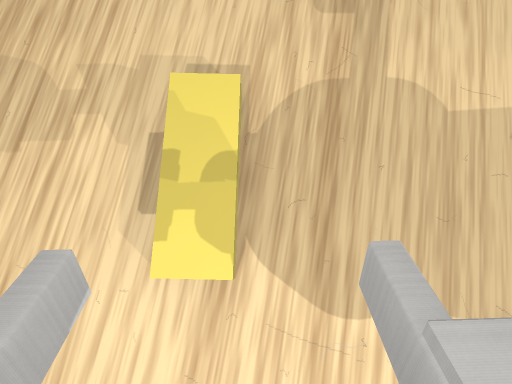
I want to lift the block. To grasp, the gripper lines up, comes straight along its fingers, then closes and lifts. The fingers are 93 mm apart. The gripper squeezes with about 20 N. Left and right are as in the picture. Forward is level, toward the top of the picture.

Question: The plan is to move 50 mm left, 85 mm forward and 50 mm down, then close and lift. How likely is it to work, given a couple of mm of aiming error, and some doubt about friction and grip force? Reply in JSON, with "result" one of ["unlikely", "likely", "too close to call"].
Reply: {"result": "unlikely"}

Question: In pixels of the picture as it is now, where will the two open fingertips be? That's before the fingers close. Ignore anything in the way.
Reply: [65, 111] and [229, 108]

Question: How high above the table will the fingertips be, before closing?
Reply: 16 mm
